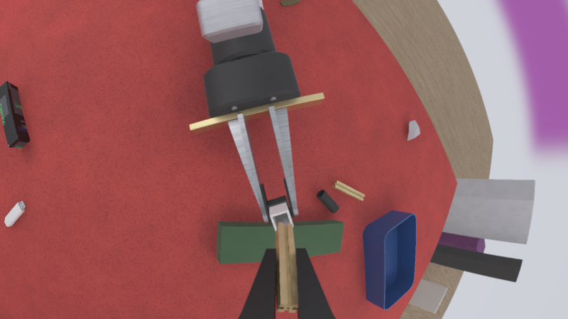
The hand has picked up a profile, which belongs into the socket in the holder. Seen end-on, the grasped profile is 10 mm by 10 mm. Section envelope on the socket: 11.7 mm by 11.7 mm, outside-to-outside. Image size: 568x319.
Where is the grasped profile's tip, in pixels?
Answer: [283, 227]

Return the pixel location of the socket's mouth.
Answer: [281, 221]

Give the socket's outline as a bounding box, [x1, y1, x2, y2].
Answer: [272, 212, 291, 230]

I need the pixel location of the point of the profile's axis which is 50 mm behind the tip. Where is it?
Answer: [287, 287]

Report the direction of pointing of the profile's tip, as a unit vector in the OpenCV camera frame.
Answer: [-0.03, -0.43, 0.90]

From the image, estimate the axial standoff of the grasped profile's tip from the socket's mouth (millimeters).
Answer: 17 mm

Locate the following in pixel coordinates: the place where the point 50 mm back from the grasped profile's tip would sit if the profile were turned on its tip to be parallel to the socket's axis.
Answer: [291, 265]

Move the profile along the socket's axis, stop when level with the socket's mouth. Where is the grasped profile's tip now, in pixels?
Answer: [282, 219]

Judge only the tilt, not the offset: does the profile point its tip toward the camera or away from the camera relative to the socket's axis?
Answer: Toward

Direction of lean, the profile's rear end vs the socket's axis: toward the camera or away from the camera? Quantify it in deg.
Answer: Away, 20°

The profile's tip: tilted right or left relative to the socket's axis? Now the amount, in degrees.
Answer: Right, 6°

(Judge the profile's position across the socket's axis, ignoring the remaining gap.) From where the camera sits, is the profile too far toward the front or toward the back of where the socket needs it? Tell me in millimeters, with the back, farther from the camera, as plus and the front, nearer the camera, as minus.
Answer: -1 mm

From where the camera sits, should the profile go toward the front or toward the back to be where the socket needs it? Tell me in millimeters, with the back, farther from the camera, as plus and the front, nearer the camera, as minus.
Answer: +1 mm

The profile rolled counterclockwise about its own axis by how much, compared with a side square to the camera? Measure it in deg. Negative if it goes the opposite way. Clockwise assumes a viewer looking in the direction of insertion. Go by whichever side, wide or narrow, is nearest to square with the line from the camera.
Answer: -14

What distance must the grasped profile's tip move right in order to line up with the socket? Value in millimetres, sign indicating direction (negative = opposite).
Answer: -1

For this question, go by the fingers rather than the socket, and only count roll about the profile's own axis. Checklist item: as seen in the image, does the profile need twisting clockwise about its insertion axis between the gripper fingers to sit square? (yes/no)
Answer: No

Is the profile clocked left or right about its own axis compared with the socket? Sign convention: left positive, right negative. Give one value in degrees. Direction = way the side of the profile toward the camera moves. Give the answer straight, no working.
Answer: -29

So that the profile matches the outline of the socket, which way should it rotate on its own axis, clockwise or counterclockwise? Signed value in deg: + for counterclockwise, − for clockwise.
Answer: 29
